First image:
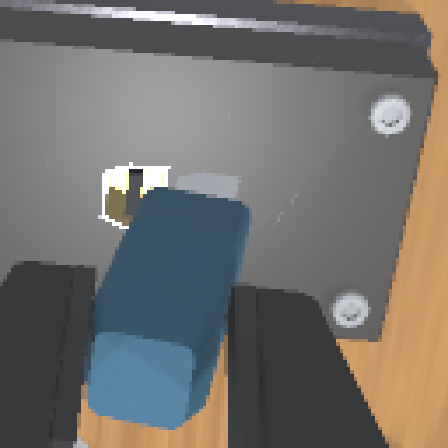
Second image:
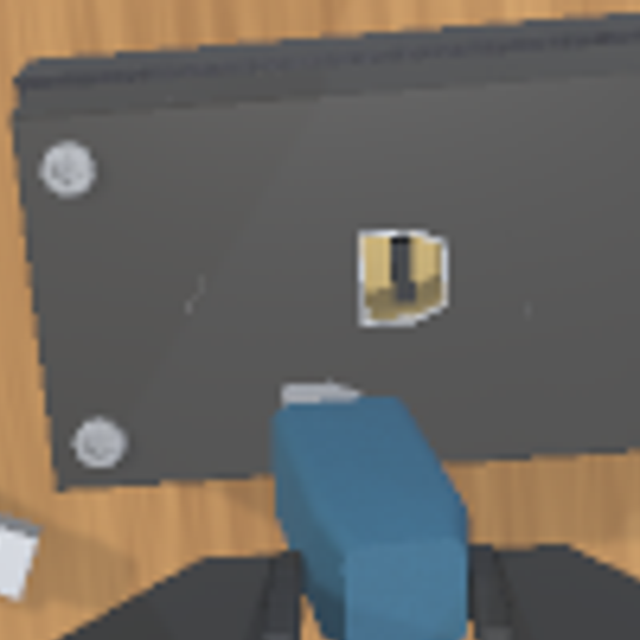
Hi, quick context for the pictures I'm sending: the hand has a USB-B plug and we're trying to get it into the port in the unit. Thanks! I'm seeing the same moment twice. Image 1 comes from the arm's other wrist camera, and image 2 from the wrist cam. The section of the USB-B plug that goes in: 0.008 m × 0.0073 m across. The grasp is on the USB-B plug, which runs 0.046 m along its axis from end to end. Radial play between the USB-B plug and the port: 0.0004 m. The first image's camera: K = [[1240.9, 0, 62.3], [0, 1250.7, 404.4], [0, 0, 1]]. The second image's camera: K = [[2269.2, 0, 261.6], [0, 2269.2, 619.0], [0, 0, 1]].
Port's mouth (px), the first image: (133, 197)
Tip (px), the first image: (205, 202)
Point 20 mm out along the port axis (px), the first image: (127, 257)
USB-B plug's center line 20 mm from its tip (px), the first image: (181, 268)
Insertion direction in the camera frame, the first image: [0.09, -0.52, 0.85]
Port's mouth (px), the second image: (403, 276)
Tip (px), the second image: (321, 422)
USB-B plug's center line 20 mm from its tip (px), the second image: (354, 490)
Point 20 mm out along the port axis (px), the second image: (411, 330)
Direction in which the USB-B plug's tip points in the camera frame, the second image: [-0.12, -0.38, 0.92]
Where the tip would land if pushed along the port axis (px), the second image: (321, 361)
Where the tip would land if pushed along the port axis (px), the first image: (204, 146)
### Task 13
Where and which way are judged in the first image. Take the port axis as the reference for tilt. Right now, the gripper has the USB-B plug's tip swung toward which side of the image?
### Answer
Right
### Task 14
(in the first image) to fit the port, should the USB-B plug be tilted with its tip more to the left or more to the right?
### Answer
left
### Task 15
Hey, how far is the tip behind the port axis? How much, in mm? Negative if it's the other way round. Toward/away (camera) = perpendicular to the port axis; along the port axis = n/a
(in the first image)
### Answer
-7.9
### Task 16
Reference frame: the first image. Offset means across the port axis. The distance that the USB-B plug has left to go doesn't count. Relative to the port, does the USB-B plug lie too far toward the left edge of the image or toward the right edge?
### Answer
It lies too far toward the right edge.
